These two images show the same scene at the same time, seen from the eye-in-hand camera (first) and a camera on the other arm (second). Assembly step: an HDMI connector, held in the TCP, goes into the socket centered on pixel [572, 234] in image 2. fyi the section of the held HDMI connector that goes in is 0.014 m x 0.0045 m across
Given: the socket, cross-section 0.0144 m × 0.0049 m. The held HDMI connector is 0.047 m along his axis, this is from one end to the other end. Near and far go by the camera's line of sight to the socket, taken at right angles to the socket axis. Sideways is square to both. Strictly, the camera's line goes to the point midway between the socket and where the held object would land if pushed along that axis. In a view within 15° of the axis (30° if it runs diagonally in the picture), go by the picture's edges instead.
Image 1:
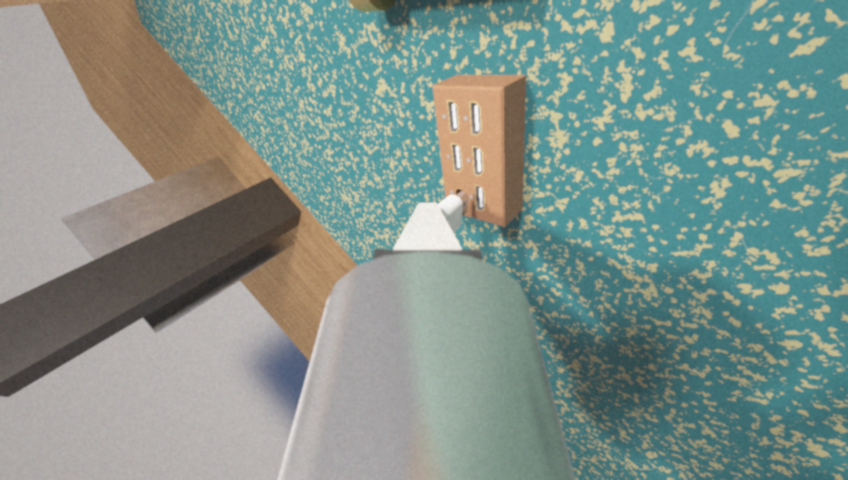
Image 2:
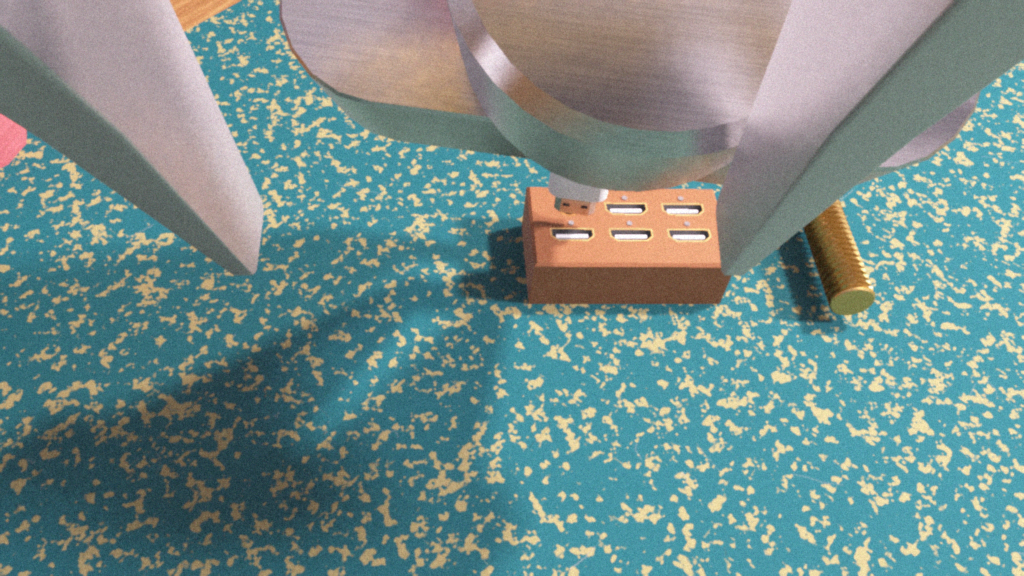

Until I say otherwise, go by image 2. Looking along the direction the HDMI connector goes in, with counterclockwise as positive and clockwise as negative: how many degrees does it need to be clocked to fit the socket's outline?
10°

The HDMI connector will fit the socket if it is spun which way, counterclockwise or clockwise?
counterclockwise

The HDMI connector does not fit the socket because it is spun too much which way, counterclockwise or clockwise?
clockwise

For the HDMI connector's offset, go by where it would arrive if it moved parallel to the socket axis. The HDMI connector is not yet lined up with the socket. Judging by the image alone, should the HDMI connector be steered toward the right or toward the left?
Toward the right

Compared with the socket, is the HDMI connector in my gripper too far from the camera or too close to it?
It's too far from the camera.

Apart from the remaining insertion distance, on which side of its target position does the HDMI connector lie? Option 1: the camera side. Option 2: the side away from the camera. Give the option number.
2
